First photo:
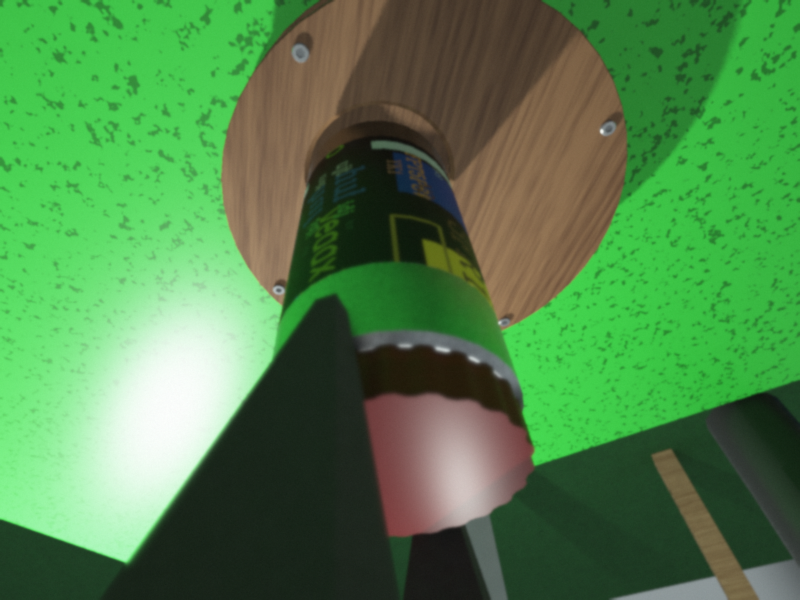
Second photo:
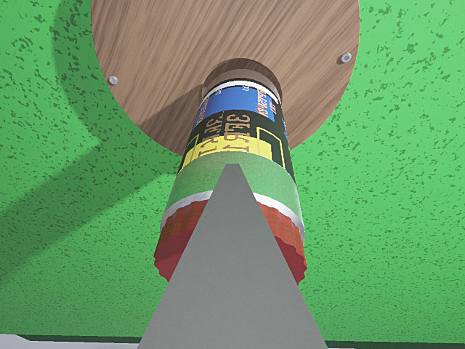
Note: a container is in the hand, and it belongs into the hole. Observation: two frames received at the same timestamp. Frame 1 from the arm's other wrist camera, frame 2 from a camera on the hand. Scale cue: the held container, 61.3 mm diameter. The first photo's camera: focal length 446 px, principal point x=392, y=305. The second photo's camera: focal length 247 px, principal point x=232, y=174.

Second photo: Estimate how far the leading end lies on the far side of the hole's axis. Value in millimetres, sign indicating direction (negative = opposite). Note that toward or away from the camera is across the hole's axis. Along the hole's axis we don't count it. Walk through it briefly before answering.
The second photo: leading end at x=241, y=107, hole at x=239, y=102
The first photo: leading end at x=377, y=190, hole at x=380, y=179
Let g be the gap along the axis, d the offset away from the second photo's camera, and s the offset to the right in the second photo
s ≈ 1.4 mm
In the second photo it looks 4.2 mm out along the axis: 0.43 g + 0.9 d - 0.01 s = 4.2
In the first photo it looks 4.3 mm out along the axis: 0.42 g - 0.87 d + 0.25 s = 4.3
Solving: g = 9.6 mm, d = 0.1 mm
=> +0.1
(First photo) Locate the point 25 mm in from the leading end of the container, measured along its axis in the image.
x=379, y=218
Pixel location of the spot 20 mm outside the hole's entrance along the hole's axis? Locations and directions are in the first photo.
x=381, y=200
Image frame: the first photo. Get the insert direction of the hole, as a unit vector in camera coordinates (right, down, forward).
[-0.05, -0.65, 0.76]
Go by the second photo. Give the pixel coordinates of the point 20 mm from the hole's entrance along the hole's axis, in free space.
x=238, y=114
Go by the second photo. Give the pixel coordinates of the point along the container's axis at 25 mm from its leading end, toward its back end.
x=240, y=124
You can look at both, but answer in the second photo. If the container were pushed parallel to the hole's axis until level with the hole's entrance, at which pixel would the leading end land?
x=241, y=102
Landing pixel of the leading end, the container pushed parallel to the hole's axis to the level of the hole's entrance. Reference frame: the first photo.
x=377, y=180
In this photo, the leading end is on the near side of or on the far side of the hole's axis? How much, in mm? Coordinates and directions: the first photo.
0.3 mm to the far side
